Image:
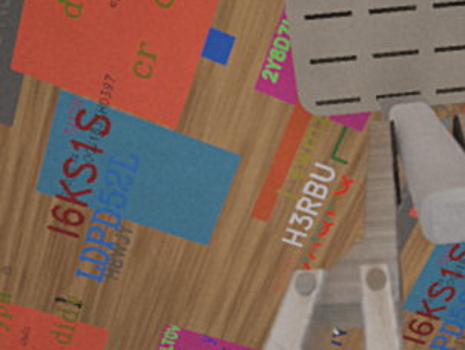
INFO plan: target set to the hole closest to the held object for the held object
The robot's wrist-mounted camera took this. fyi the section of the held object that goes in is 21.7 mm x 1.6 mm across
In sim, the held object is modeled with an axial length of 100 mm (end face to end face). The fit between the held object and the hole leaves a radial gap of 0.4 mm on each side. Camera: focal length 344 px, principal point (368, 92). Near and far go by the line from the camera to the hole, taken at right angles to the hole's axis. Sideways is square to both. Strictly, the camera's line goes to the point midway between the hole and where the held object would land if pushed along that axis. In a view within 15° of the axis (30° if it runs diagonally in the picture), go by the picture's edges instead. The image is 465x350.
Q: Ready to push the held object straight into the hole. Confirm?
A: Yes. It's lined up and straight, so push it straight in.
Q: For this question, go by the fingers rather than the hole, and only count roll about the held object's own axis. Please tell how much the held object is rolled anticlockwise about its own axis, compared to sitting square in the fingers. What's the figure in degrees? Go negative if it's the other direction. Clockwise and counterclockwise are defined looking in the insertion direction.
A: -1
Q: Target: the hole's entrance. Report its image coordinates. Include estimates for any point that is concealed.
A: (398, 95)
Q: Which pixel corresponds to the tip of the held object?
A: (399, 97)
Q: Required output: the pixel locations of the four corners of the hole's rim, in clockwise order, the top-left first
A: (375, 95), (420, 90), (421, 95), (376, 100)
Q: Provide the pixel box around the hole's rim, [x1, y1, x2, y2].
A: [375, 90, 421, 100]
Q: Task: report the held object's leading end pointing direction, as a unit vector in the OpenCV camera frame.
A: [-0.05, -0.25, 0.97]
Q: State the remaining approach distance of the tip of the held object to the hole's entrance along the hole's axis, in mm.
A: Can't tell exactly at this size: about 0 to 11 mm. A closer look would settle it.
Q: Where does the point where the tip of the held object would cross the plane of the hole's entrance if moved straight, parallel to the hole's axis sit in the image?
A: (398, 95)
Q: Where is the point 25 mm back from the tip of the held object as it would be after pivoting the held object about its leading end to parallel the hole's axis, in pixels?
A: (407, 112)
